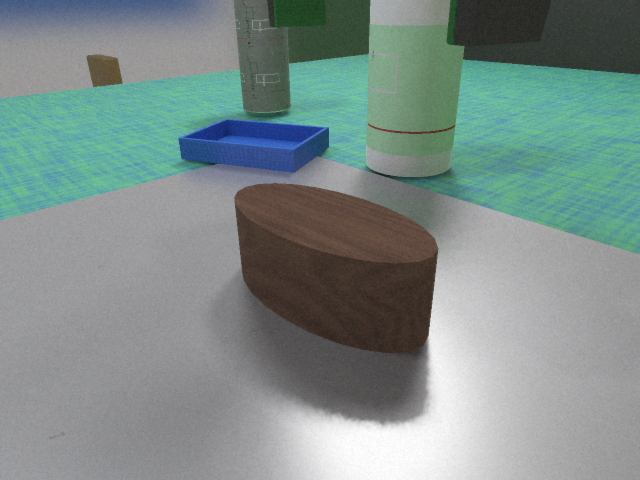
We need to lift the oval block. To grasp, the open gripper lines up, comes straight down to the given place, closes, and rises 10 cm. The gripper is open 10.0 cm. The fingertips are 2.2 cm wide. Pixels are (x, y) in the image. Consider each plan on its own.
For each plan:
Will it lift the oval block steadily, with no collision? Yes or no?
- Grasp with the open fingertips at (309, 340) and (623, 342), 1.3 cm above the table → No
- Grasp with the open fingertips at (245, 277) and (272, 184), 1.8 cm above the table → No
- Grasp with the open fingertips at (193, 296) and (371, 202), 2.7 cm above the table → Yes
